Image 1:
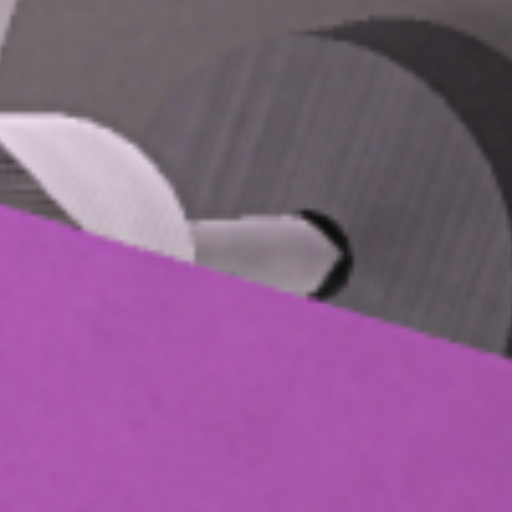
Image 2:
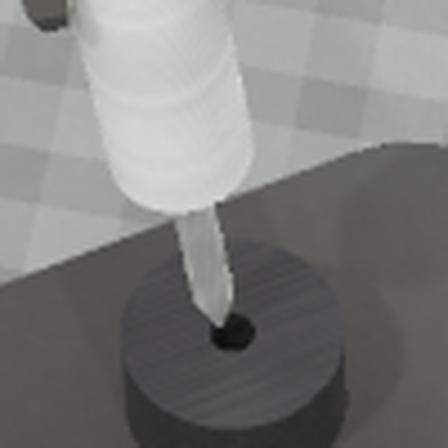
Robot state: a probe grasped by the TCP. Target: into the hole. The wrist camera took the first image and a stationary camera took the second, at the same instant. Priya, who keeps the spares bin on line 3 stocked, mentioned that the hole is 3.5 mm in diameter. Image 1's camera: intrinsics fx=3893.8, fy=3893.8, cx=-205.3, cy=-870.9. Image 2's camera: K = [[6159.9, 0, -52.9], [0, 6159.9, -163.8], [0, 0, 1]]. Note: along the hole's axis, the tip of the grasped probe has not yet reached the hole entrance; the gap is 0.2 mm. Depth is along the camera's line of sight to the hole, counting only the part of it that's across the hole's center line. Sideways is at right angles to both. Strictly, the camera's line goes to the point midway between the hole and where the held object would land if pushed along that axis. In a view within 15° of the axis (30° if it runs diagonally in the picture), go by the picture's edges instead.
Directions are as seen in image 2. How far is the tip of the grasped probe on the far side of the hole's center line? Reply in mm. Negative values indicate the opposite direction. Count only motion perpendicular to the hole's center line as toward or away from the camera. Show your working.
Image 2: tip at [220, 325], hole at [232, 333]
Image 1: tip at [335, 253], hole at [311, 256]
Let g be the gap along the axis, d the offset away from image 2's camera, and s the offset to the right in image 2
s ≈ -0.9 mm
In image 2 it looks 0.6 mm out along the axis: 0.54 g + 0.84 d = 0.6
In image 1 it looks -0.9 mm out along the axis: 0.43 g - 0.43 d + 0.8 s = -0.9
Solving: g = 0.2 mm, d = 0.6 mm
Answer: 0.6
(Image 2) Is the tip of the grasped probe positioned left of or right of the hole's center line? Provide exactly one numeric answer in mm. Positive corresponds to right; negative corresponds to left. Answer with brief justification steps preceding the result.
Tip at [220, 325], hole at [232, 333]
Gap along the axis ≈ 0.2 mm
Pushed straight in, it lands at [220, 326]
Its miss has a component of 11.6 px left
Scale that way ≈ 13.23 px/mm
Offset = 11.6 / 13.23 = 0.9 mm
Answer: -0.9
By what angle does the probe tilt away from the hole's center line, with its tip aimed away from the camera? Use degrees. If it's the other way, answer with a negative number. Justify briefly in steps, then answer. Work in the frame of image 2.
If it were straight, the probe would be seen about 33° from end-on
It's seen about 31° from end-on
Its tail end leans 33 - 31 = 2° towards the camera, so its tip points away from the camera
Answer: 2
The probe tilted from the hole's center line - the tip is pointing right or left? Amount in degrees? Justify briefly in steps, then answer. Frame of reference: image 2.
Tip at [220, 325]
30 mm back along its center line: [173, 115]
If it were straight, that would be at [208, 98]
The difference has a component of 35.9 px left
At about 13.95 px/mm, that's 35.9 / 13.95 = 2.6 mm
Its tail end leans asin(2.6 / 30) = 5° that way, so its tip points right
Answer: right, 5°
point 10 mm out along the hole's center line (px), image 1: [201, 289]
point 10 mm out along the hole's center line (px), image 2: [228, 260]
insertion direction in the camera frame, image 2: [0.06, 0.60, 0.79]
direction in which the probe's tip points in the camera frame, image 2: [0.15, 0.57, 0.81]
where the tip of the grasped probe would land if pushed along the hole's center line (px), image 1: [336, 252]
